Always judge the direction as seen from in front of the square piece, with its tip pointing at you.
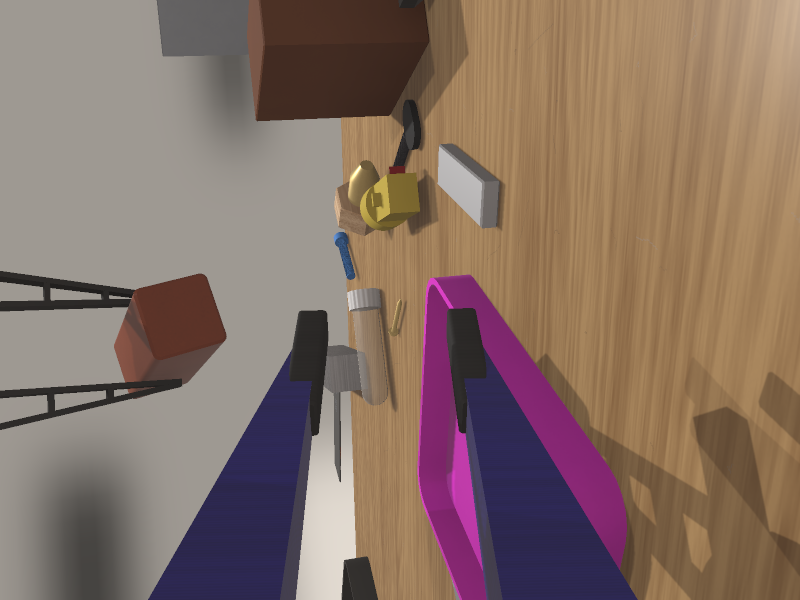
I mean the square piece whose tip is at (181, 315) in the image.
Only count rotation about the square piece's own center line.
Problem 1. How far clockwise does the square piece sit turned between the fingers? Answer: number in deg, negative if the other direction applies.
-13
